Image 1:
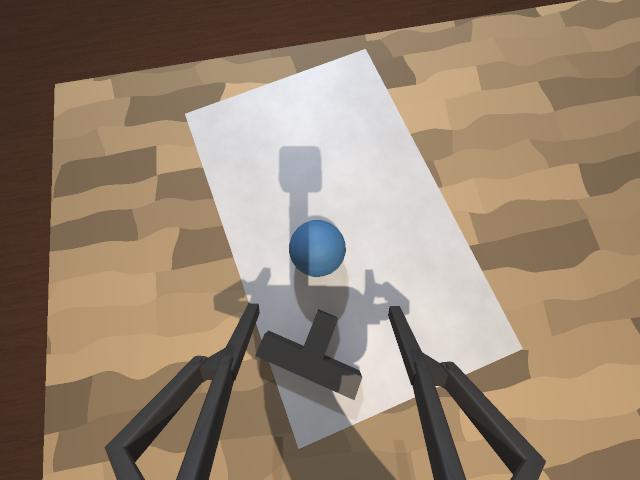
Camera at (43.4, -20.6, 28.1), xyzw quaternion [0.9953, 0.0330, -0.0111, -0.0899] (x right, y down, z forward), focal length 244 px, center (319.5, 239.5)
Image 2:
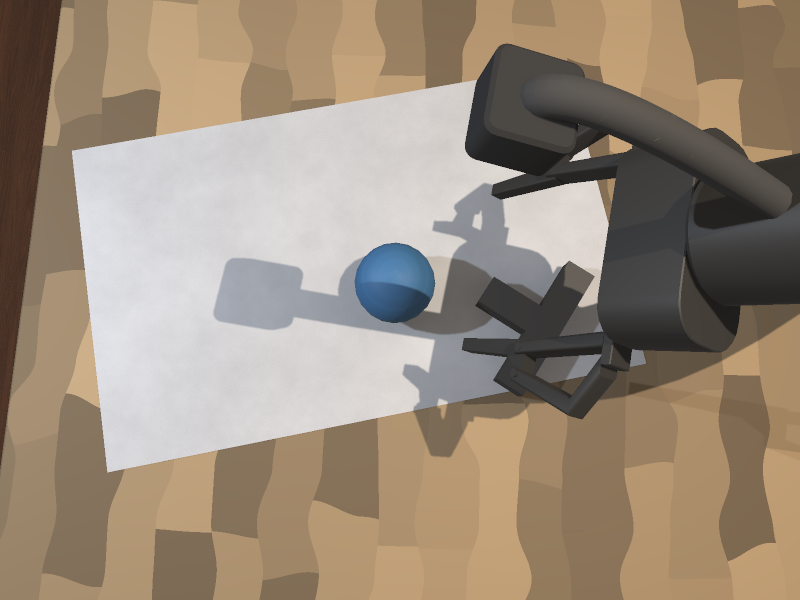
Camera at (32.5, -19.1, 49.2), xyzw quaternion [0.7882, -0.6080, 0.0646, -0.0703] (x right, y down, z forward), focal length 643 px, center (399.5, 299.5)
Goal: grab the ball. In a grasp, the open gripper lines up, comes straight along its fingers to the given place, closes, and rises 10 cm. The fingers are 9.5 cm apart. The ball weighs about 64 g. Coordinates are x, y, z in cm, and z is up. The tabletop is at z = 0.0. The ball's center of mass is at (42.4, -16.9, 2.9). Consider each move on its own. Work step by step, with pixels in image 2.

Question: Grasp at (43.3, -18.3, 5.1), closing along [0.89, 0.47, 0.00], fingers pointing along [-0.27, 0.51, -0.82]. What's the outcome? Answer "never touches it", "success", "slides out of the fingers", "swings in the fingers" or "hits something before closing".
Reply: Open fingertips: (401, 206) and (432, 334)
Their height above the table: 5.1 cm
Way in: clear.
The fingers overlap it by 0.3 cm from their tips.
They meet a corner or a slope.
That's too steep for friction to hold.
Answer: slides out of the fingers

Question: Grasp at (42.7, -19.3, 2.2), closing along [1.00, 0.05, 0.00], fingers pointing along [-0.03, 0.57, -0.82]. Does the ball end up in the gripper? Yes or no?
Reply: Open fingertips: (412, 352) and (437, 230)
Their height above the table: 2.2 cm
Way in: clear.
The fingers overlap it by 1.5 cm from their tips.
They only catch its edge, so the first finger pushes it aside.
Answer: No

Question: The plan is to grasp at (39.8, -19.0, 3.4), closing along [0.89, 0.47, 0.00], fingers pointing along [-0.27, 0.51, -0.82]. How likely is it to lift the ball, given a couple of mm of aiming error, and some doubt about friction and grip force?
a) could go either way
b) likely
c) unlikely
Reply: Open fingertips: (398, 261) and (429, 388)
Their height above the table: 3.4 cm
Way in: a finger hits the ball at (414, 253).
Answer: c

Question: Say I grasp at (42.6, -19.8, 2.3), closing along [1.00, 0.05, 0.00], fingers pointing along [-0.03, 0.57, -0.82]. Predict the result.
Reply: Open fingertips: (419, 355) and (443, 232)
Their height above the table: 2.3 cm
Way in: clear.
The fingers overlap it by 0.8 cm from their tips.
They only catch its edge, so the first finger pushes it aside.
Answer: A finger catches its edge, and pushes it aside.
